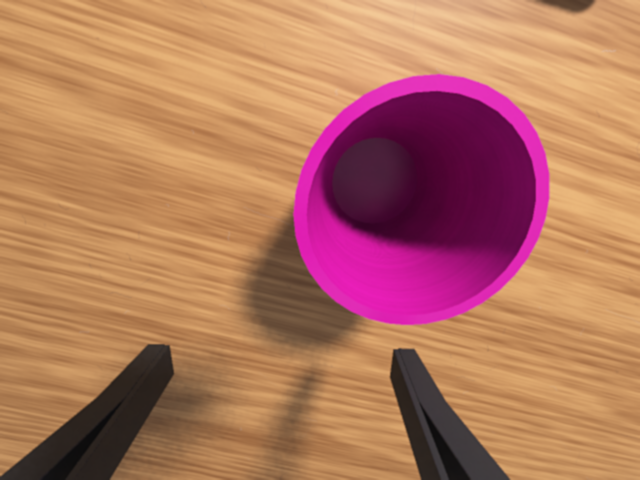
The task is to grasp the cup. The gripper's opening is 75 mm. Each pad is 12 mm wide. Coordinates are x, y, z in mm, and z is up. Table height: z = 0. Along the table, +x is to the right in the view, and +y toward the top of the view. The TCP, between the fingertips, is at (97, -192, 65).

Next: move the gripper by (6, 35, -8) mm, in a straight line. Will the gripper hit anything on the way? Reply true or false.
true
